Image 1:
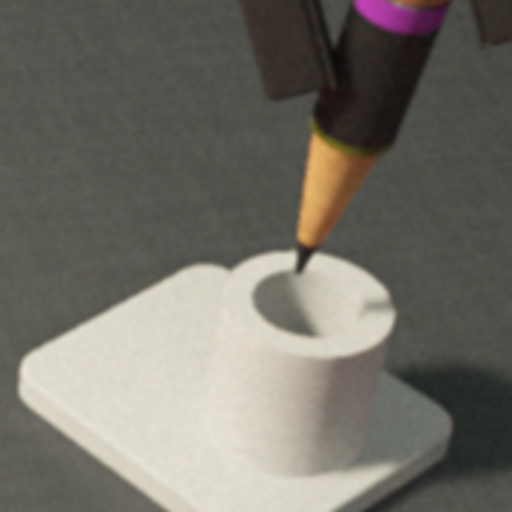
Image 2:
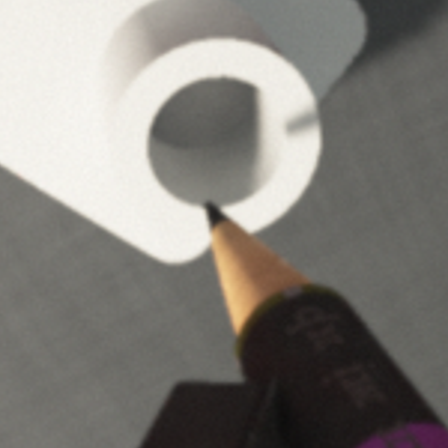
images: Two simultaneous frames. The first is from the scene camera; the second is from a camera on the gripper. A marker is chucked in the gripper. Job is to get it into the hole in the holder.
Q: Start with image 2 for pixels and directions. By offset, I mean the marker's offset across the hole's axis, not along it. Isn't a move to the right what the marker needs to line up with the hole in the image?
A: Yes
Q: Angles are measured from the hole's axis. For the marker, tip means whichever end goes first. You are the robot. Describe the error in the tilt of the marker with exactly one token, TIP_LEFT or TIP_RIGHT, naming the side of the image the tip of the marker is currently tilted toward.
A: TIP_LEFT
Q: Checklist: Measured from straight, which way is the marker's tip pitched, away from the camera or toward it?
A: The tip is pitched 6° toward the camera.
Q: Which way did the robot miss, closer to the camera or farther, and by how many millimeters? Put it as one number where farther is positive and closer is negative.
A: +5 mm
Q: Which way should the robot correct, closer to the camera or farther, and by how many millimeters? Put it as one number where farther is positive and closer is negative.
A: -5 mm
